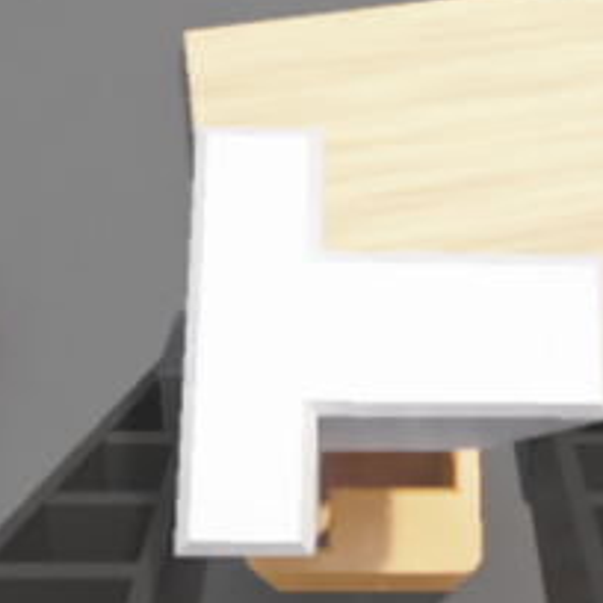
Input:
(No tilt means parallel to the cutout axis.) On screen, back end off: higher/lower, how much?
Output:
Lower, 8°
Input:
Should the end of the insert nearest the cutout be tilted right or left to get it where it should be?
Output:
right
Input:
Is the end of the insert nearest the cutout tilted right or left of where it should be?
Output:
left
